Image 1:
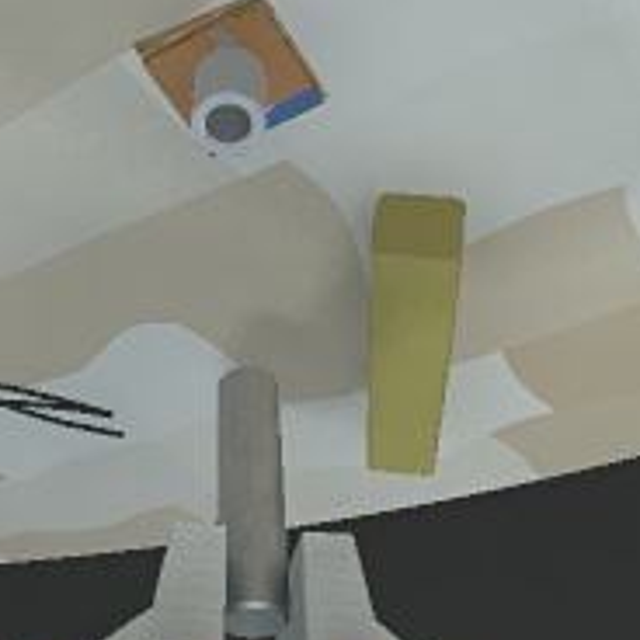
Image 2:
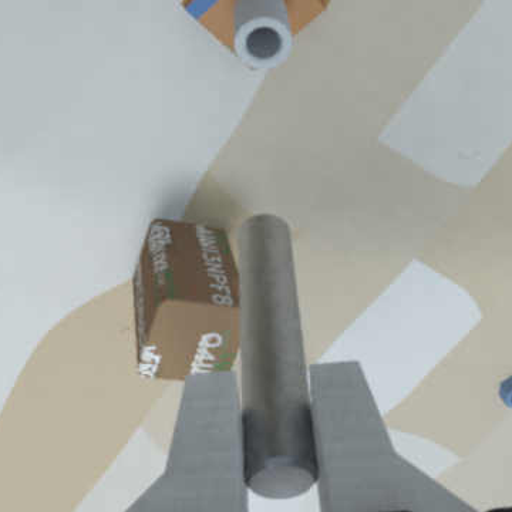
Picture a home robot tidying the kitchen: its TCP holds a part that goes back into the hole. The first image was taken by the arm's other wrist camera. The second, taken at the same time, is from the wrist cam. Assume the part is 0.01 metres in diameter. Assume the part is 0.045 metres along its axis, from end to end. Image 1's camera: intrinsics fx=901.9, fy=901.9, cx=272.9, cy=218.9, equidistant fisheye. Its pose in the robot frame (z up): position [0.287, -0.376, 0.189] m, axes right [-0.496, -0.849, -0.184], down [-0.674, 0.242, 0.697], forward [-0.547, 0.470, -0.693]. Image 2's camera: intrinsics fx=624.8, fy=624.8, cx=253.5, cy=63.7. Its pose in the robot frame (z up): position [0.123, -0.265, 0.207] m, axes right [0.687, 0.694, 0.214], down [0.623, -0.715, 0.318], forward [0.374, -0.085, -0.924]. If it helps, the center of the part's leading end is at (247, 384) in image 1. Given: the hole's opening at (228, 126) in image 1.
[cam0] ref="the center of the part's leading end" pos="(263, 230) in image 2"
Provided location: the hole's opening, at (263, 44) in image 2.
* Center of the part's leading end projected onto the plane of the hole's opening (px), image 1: (247, 128)
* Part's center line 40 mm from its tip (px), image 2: (278, 444)
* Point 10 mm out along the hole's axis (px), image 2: (265, 59)
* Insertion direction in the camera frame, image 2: [-0.04, -0.48, 0.88]
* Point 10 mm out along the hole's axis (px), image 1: (227, 149)
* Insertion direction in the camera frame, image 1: [-0.02, -0.62, 0.78]
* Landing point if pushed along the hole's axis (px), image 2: (249, 45)
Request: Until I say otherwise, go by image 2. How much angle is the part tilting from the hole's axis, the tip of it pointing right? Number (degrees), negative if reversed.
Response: 0
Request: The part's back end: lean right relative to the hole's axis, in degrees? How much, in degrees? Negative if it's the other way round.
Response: 0
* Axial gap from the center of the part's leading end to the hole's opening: 79 mm
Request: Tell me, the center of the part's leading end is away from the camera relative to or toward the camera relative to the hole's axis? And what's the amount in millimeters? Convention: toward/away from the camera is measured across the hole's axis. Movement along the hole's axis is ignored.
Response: 0 mm
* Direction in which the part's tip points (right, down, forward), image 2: [-0.04, -0.51, 0.86]
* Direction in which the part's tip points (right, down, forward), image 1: [-0.04, -0.59, 0.81]
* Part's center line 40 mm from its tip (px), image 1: (252, 592)
